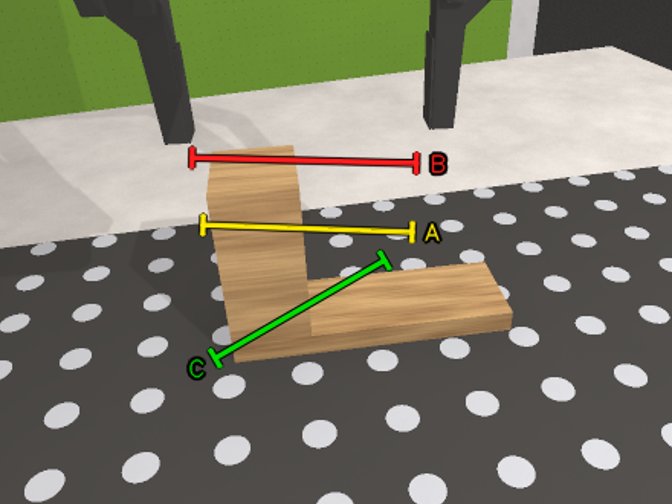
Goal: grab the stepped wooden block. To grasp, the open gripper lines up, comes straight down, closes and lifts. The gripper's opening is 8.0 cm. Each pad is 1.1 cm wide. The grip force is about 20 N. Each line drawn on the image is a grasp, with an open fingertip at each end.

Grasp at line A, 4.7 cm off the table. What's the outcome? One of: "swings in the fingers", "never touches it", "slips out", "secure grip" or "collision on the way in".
secure grip
